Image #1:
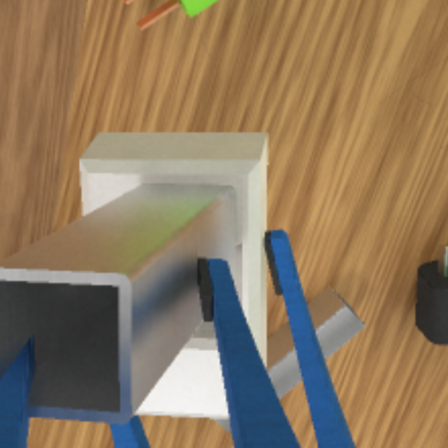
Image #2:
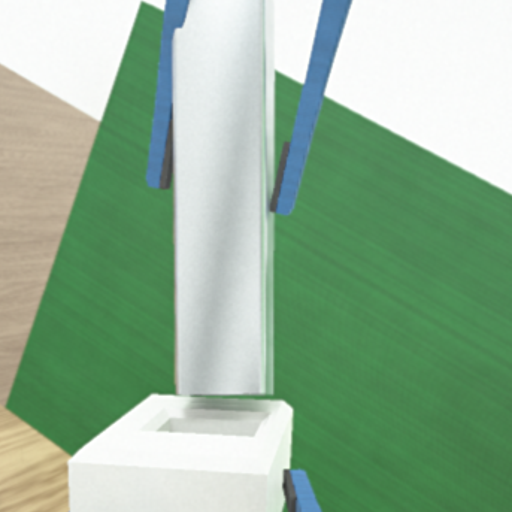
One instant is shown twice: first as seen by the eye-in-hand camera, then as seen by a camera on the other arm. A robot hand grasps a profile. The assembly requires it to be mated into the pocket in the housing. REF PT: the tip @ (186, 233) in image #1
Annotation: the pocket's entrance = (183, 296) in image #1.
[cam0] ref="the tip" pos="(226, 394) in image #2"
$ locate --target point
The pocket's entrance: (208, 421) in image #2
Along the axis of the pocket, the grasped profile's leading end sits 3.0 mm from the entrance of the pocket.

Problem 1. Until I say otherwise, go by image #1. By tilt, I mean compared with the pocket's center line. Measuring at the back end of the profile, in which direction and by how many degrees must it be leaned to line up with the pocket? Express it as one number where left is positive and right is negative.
-7°
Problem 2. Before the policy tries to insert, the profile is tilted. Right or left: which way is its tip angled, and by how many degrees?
Right, 7 degrees
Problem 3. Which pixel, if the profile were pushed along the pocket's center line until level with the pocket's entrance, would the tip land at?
(188, 228)
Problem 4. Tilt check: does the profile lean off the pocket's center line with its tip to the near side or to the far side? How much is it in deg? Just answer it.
far side, 9 degrees
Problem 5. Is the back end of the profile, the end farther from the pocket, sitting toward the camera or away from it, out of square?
Toward the camera
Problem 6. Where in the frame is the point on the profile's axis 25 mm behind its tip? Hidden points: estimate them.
(159, 256)
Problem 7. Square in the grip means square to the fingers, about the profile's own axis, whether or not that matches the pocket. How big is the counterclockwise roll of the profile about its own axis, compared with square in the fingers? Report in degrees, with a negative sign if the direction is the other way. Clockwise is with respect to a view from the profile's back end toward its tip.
-1
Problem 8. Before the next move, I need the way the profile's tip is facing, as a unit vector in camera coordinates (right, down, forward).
[0.26, -0.23, 0.94]
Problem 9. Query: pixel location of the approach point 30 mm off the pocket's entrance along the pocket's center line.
(161, 361)
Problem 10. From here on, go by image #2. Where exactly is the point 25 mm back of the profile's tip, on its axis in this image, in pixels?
(225, 283)
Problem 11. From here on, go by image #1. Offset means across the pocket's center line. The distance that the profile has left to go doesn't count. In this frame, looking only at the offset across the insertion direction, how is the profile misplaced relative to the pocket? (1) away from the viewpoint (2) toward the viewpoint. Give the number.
2
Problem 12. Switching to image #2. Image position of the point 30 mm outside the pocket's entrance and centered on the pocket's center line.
(211, 275)
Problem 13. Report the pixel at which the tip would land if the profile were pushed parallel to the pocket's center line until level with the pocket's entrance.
(225, 407)
